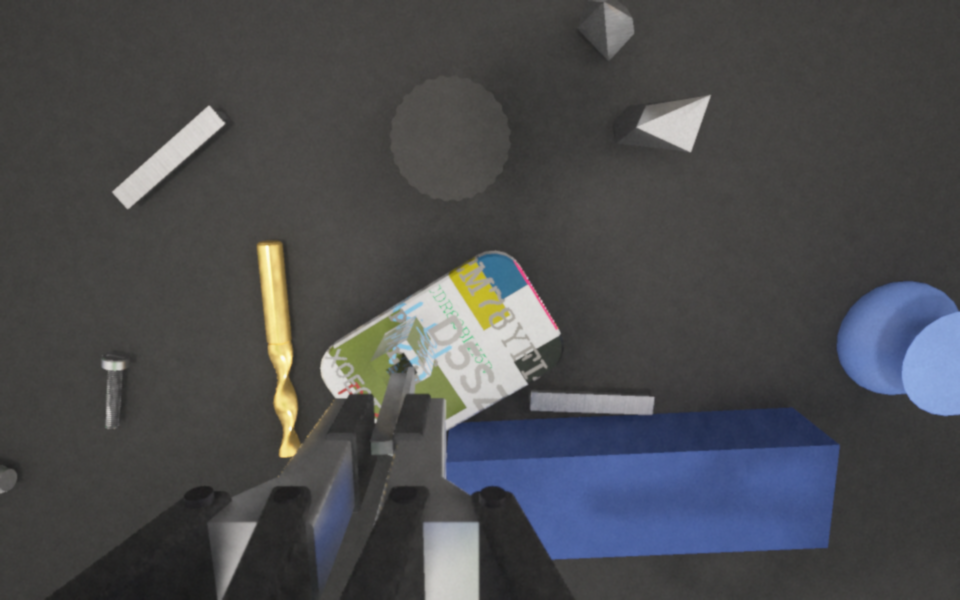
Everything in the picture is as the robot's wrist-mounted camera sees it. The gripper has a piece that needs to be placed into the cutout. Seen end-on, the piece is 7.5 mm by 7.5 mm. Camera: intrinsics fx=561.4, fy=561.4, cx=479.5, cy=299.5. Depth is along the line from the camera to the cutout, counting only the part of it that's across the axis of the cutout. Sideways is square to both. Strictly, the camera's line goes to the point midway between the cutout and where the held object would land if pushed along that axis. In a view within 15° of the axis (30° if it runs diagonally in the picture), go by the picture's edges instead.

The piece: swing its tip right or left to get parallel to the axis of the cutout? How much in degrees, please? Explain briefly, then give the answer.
Tip at (403, 378)
30 mm back along its center line: (393, 417)
If it were straight, that would be at (388, 420)
The difference has a component of 3.8 px right
At about 3.72 px/mm, that's 3.8 / 3.72 = 1.0 mm
Its tail end leans asin(1.0 / 30) = 2° that way, so its tip points left
Final answer: 2° right

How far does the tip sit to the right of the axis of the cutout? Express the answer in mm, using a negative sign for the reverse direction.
1.9

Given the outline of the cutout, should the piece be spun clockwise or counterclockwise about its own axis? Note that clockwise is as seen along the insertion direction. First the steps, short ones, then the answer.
Across its tip, its midline runs from (391, 378) to (414, 377)
Matched to the cutout, that would run from (393, 384) to (412, 372)
So it's rolled about 32° clockwise
Final answer: counterclockwise

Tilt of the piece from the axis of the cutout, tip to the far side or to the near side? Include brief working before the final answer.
If it were straight, the piece would be seen about 23° from end-on
It's seen about 21° from end-on
Its tail end leans 23 - 21 = 2° to the near side, so its tip points to the far side
Final answer: far side

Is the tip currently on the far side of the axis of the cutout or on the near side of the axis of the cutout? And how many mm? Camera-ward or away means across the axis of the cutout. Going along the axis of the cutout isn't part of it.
2.5 mm to the far side

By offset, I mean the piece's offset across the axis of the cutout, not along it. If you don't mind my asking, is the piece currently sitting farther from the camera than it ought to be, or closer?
farther
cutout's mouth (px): (400, 368)
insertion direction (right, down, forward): [0.00, -0.24, 0.97]
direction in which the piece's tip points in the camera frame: [-0.05, -0.22, 0.98]
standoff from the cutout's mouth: 0.4 mm
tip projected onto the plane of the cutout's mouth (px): (403, 377)
